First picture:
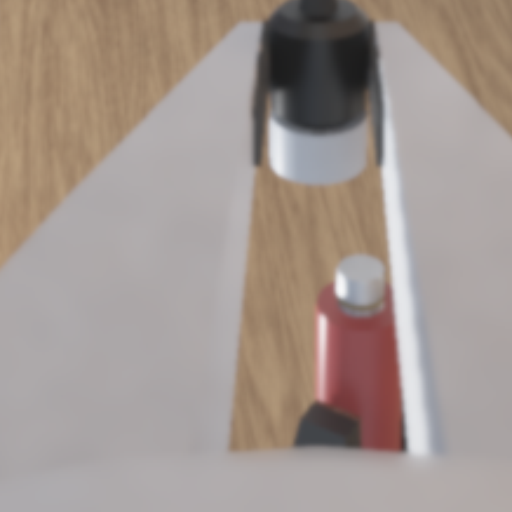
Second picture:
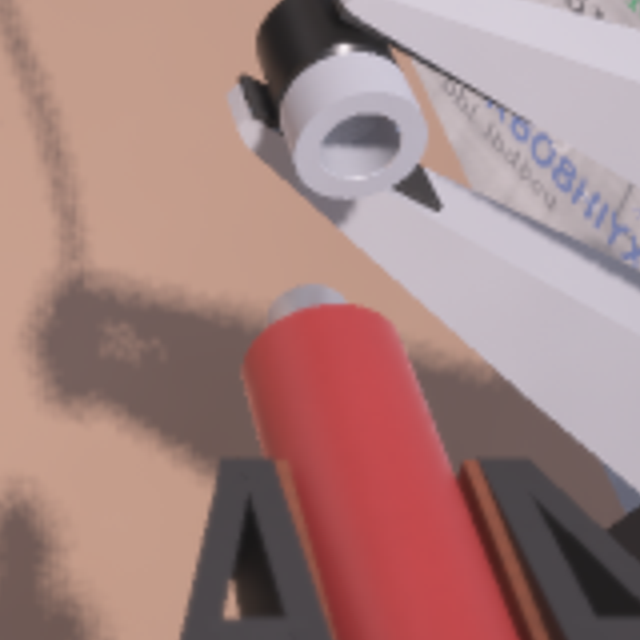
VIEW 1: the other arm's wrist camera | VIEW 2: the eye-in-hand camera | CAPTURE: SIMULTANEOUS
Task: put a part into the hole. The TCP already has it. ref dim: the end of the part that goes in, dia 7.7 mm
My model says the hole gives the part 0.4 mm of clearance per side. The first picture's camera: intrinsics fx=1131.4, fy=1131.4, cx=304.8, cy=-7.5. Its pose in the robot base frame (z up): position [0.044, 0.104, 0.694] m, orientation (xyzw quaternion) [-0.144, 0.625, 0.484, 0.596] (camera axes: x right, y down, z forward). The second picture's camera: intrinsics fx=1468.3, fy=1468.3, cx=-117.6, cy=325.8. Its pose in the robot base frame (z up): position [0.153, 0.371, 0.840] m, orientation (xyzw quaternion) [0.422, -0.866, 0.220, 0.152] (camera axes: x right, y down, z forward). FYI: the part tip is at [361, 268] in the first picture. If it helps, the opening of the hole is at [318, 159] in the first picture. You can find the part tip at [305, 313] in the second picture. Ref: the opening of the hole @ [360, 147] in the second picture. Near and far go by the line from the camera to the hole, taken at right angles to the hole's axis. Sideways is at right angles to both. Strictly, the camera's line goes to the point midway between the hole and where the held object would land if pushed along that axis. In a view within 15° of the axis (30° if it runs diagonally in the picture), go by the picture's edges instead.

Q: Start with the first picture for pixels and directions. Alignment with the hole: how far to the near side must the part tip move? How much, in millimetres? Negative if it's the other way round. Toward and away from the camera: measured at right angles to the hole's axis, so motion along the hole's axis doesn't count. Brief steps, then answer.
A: The first picture: tip at [361, 268], hole at [318, 159]
The second picture: tip at [305, 313], hole at [360, 147]
Let g be the gap along the axis, d the offset away from the first picture's camera, and s the offset to the right in the first picture
s ≈ 6.7 mm
In the first picture it looks 17.4 mm out along the axis: 0.87 g - 0.5 d + 0.01 s = 17.4
In the second picture it looks -10.4 mm across the axis (right is positive): -0.53 d - 0.85 s = -10.4
Solving: g = 25.0 mm, d = 8.9 mm
Answer: 8.9
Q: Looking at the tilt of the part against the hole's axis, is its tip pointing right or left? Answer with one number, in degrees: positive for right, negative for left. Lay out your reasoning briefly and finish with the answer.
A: Tip at [361, 268]
20 mm back along its center line: [359, 367]
If it were straight, that would be at [359, 367]
The difference has a component of 0.2 px left
At about 5.94 px/mm, that's 0.2 / 5.94 = 0.0 mm
Its back end leans asin(0.0 / 20) = 0° that way
Answer: 0
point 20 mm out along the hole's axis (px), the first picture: [318, 273]
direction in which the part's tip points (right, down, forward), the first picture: [0.00, -0.93, -0.37]
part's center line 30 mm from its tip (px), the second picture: [386, 560]
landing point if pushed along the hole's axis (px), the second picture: [255, 158]
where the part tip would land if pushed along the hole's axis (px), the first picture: [363, 130]
